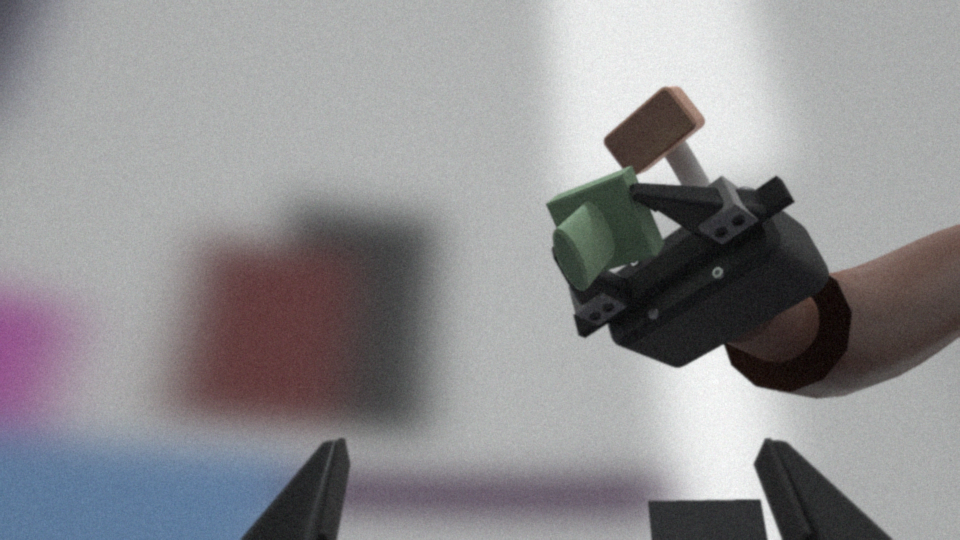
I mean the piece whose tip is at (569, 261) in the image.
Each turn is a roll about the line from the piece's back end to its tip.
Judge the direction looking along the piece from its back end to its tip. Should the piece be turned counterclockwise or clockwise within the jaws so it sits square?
Clockwise
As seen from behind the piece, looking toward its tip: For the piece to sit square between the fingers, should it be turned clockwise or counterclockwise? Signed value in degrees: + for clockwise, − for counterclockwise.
17
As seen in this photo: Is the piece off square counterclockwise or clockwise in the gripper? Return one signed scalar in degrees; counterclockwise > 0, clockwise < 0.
-17
